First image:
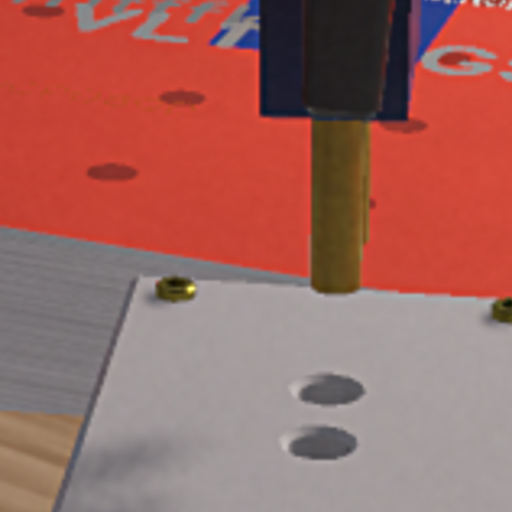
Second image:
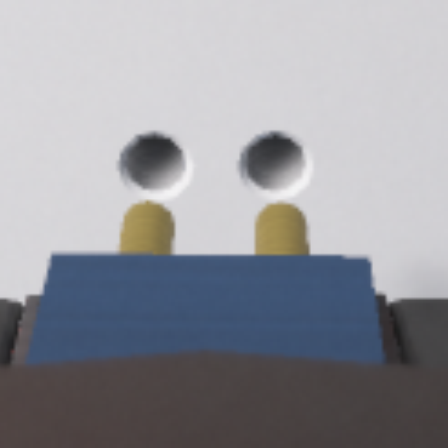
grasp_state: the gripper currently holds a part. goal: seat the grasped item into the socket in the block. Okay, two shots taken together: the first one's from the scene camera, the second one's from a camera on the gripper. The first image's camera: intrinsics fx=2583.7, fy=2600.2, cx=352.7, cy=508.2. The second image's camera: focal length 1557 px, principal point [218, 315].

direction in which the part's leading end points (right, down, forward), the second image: [0.02, -0.50, 0.87]
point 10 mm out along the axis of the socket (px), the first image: [327, 320]
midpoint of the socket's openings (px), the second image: [215, 166]
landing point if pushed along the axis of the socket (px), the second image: [215, 157]
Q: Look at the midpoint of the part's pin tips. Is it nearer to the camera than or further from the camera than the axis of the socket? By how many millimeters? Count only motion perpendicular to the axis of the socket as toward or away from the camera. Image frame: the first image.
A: 0.0 mm
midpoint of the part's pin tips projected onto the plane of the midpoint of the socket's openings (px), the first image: [333, 416]
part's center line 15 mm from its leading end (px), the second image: [211, 306]
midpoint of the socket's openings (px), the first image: [323, 415]
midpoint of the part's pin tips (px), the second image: [214, 225]
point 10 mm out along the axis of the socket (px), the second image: [215, 207]
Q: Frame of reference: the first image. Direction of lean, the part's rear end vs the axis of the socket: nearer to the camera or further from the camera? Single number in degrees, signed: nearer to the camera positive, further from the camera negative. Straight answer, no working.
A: -1
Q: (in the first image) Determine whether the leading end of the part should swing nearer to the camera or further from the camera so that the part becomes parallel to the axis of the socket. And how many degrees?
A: 1° further
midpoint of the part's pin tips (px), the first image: [340, 262]
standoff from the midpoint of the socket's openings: 16.0 mm
